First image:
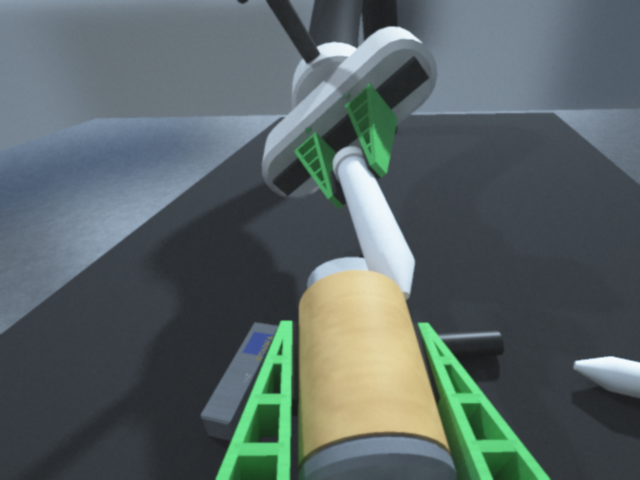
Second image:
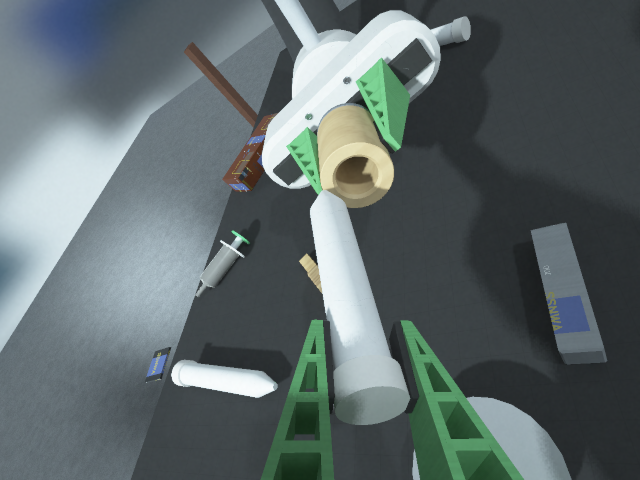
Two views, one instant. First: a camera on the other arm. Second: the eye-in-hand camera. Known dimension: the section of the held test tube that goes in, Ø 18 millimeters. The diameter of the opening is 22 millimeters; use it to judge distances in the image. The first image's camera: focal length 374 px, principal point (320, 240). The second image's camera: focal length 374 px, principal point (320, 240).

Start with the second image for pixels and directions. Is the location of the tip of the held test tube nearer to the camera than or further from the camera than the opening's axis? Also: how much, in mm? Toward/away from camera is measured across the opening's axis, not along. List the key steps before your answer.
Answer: The second image: tip at (324, 193), opening at (357, 177)
The first image: tip at (403, 296), opening at (351, 307)
Let g be the gap along the axis, d the offset away from the second image's camera, and s the offset to the right in the second image
s ≈ -17.7 mm
In the second image it looks 3.9 mm out along the axis: 0.5 g + 0.86 d + 0.08 s = 3.9
In the first image it looks 1.5 mm out along the axis: 0.76 g - 0.61 d - 0.23 s = 1.5
Solving: g = 1.1 mm, d = 5.6 mm
Answer: 5.6 mm further
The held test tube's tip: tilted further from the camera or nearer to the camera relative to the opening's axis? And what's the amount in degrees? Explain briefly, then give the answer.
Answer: If it were straight, the held test tube would be seen about 32° from end-on
It's seen about 33° from end-on
Its tail end leans 33 - 32 = 1° further from the camera, so its tip points nearer to the camera
Answer: 1° nearer
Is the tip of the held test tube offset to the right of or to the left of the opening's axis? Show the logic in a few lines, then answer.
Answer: Tip at (324, 193), opening at (357, 177)
Gap along the axis ≈ 1.1 mm
Pushed straight in, it lands at (324, 192)
Its miss has a component of 34.8 px to the left
Scale that way ≈ 1.96 px/mm
Offset = 34.8 / 1.96 = 17.8 mm
Answer: left
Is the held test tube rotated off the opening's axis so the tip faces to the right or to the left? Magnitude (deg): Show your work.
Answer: Tip at (324, 193)
50 mm back along its center line: (339, 258)
If it were straight, that would be at (329, 258)
The difference has a component of 9.0 px to the right
At about 2.43 px/mm, that's 9.0 / 2.43 = 3.7 mm
Its tail end leans asin(3.7 / 50) = 4° that way, so its tip points to the left
Answer: 4° left
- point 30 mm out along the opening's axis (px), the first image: (343, 252)
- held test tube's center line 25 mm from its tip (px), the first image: (386, 253)
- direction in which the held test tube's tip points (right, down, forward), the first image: [0.10, 0.58, -0.81]
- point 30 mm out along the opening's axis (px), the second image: (365, 211)
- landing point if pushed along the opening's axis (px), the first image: (403, 298)
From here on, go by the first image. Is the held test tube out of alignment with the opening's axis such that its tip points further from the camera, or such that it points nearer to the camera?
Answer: nearer
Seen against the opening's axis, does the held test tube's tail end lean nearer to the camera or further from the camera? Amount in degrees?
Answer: 2° further
